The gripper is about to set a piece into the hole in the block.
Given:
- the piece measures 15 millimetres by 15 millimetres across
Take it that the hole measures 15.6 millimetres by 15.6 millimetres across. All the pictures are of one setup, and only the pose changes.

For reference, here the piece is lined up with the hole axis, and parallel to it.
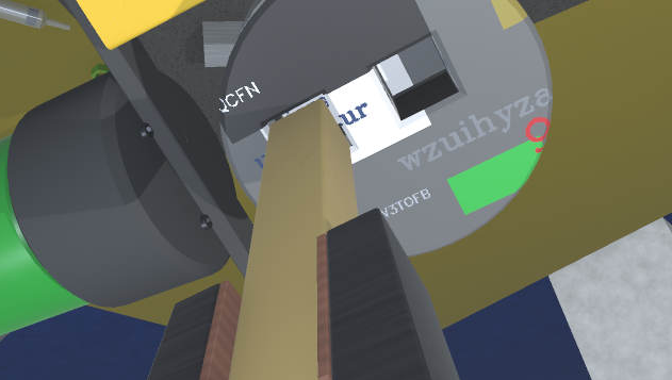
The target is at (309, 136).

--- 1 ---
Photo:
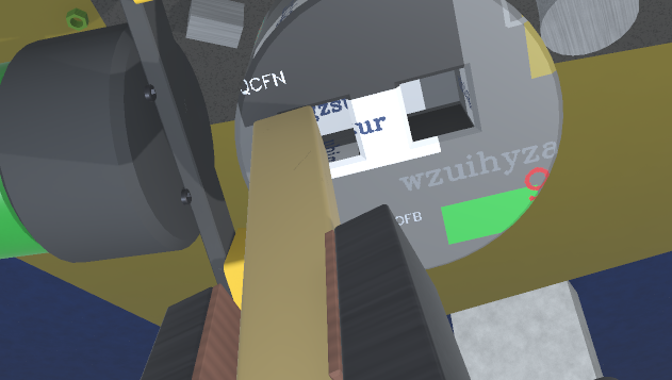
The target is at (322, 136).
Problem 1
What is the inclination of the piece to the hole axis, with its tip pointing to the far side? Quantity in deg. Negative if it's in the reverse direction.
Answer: 1
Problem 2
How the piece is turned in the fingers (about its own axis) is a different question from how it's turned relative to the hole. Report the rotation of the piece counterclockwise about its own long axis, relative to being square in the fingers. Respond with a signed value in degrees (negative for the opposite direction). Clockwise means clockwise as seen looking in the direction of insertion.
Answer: -13
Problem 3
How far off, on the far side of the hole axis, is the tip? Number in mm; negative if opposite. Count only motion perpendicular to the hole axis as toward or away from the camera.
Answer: 1.0
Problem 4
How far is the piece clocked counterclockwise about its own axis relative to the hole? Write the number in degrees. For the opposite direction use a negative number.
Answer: 1

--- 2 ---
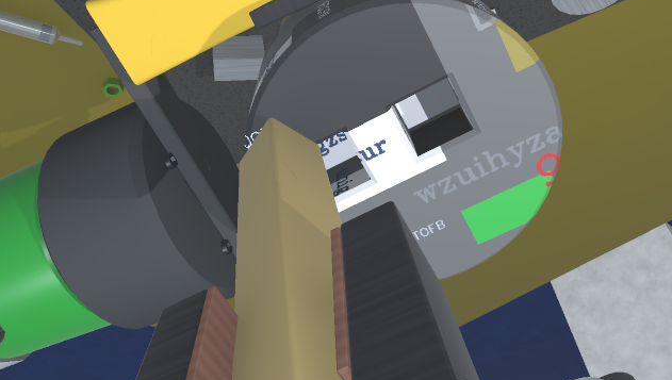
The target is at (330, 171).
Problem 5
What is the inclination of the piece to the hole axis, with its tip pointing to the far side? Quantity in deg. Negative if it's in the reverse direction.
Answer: 4
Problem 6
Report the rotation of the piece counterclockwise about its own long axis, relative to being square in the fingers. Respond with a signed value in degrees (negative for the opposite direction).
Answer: 27
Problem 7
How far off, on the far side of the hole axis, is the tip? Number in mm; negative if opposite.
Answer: -5.7
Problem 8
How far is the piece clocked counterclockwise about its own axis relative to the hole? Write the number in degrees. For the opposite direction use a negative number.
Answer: 27

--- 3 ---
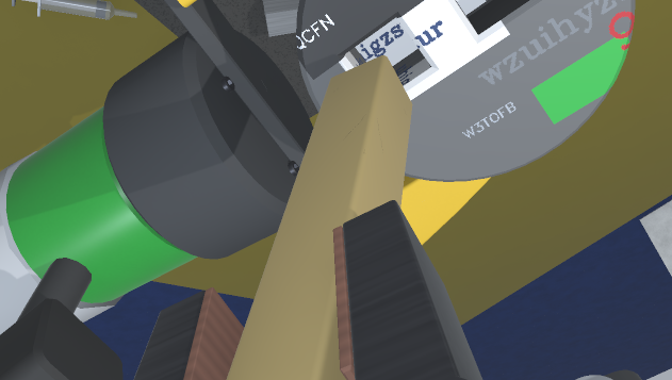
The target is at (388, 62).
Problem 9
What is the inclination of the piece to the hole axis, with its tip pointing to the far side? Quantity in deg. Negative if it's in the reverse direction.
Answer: -5
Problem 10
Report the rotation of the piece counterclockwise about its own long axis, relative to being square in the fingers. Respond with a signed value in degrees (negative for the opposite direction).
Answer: 0
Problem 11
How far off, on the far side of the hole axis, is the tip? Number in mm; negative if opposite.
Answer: 2.8
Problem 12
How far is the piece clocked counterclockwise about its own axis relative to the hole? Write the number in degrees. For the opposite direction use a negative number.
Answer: -8

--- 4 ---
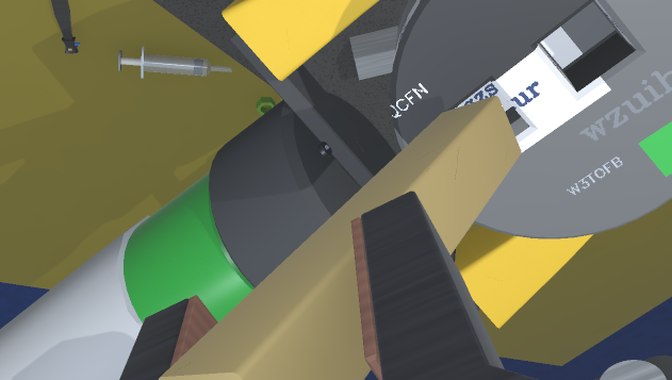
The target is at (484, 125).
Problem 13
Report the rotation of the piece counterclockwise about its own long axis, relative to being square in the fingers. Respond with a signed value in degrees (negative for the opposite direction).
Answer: -3
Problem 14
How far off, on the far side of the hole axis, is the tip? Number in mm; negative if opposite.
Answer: -3.4
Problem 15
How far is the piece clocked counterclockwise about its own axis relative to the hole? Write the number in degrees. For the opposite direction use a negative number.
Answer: -15

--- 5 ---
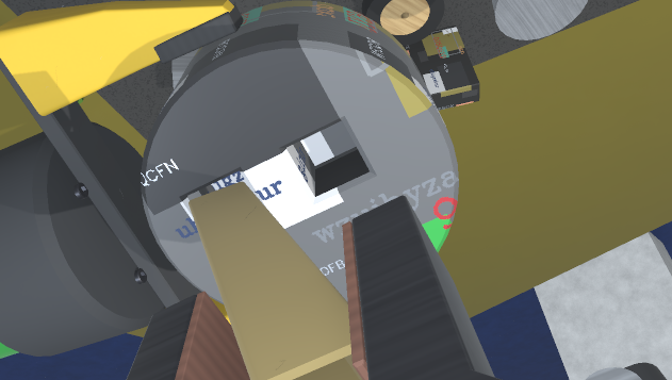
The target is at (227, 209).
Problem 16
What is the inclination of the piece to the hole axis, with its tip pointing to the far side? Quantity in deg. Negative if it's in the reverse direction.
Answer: 19
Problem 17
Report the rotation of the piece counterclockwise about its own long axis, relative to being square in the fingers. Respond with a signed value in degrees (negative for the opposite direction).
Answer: -12
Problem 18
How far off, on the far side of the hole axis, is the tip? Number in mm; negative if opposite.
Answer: 0.2
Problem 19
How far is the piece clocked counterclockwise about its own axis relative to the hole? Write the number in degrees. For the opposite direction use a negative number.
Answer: -12

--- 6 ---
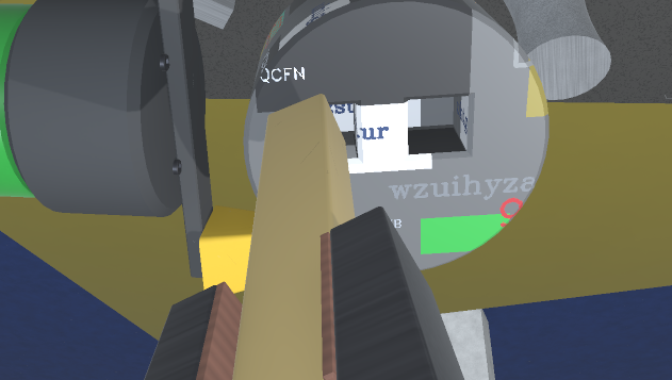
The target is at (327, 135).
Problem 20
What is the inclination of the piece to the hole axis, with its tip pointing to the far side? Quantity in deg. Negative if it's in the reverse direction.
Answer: -1
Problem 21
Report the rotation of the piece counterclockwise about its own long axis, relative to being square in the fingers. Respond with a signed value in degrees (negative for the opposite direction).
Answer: -6
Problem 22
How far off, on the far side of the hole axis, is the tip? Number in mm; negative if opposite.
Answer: -5.7
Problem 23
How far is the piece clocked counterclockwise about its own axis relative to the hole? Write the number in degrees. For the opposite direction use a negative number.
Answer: 19

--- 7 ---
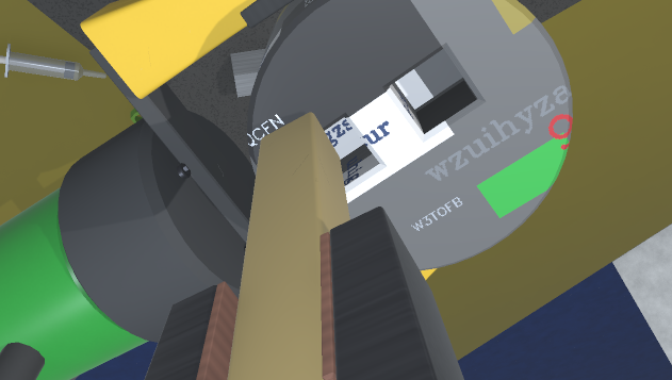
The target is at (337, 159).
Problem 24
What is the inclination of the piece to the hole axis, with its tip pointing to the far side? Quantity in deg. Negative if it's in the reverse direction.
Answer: 2
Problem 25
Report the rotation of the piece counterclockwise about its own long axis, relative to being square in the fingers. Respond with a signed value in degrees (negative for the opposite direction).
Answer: 0
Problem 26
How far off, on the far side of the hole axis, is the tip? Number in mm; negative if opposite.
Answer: -3.6
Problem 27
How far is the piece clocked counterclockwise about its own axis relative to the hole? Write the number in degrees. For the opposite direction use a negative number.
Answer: -8
